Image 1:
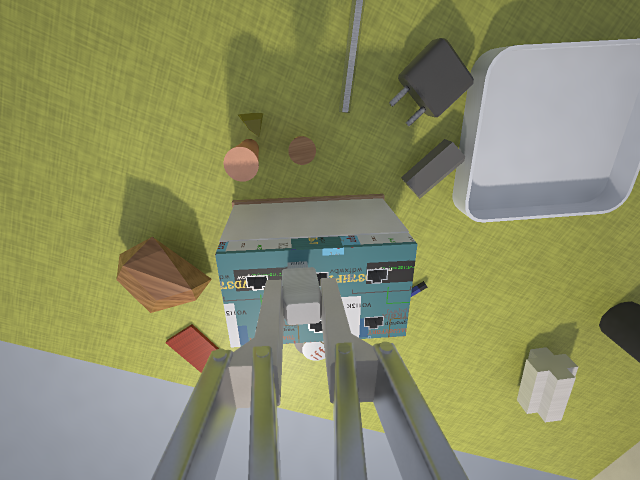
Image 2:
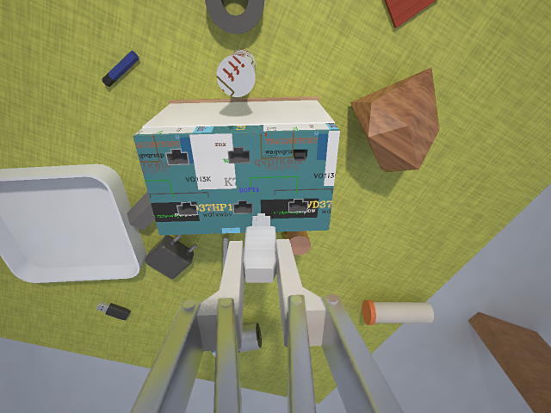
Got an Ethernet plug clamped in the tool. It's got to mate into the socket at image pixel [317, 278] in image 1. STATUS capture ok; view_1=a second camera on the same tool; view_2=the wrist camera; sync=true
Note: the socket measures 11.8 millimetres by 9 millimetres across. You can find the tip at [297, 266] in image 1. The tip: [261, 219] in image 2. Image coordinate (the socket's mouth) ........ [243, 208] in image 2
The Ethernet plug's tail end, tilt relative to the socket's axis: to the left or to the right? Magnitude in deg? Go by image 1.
Right, 2°
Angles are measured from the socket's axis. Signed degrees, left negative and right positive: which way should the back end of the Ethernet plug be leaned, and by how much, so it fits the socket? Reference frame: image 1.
-2°
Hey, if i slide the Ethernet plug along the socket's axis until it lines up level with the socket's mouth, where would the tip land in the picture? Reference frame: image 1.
[297, 266]
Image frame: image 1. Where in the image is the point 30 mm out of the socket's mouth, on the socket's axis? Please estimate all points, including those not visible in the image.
[322, 308]
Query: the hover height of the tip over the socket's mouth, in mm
0.5 mm
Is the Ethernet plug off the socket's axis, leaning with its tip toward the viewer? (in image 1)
No
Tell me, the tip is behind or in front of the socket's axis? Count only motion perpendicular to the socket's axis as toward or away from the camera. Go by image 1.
In front
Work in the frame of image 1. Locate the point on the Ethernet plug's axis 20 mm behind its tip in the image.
[299, 282]
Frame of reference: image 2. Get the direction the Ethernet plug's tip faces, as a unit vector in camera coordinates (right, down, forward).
[0.01, -0.58, 0.81]
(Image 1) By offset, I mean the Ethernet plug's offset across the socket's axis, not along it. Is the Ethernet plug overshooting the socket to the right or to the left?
left
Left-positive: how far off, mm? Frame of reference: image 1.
11.4 mm
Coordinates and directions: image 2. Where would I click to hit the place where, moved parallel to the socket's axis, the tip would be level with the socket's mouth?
[261, 219]
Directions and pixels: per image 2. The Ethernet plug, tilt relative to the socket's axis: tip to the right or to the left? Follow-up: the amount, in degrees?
Right, 1°
